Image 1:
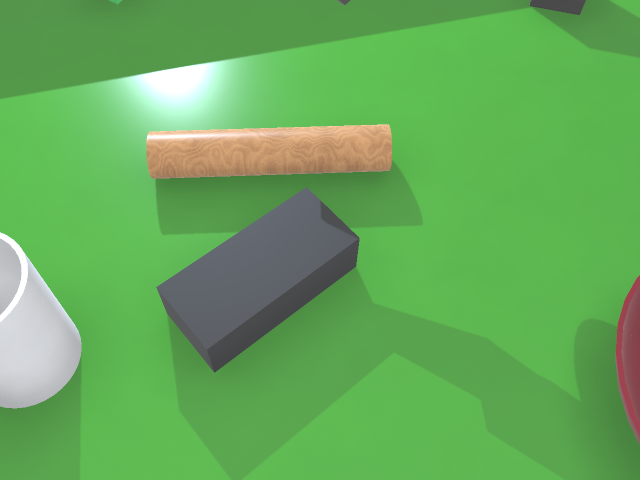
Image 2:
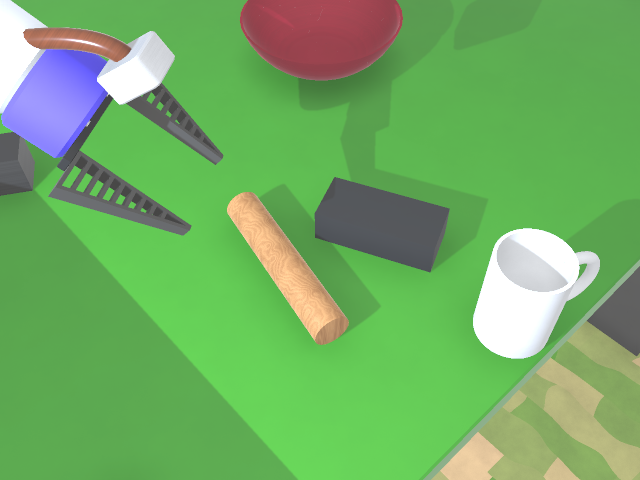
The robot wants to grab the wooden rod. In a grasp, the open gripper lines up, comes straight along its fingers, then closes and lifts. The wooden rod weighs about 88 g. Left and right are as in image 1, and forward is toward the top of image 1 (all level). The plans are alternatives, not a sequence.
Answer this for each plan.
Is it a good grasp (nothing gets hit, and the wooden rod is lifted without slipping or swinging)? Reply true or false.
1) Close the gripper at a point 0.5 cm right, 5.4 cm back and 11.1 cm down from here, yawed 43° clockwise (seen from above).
true
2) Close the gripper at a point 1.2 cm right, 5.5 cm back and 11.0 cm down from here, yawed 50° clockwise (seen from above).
true
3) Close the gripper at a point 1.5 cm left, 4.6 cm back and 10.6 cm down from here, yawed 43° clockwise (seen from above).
true
